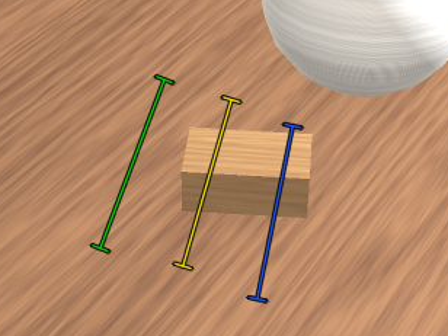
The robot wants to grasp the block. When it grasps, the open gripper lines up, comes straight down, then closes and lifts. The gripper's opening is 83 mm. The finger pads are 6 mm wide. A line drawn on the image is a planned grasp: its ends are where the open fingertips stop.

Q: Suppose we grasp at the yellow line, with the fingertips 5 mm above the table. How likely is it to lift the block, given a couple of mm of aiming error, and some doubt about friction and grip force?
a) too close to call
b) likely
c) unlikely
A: b
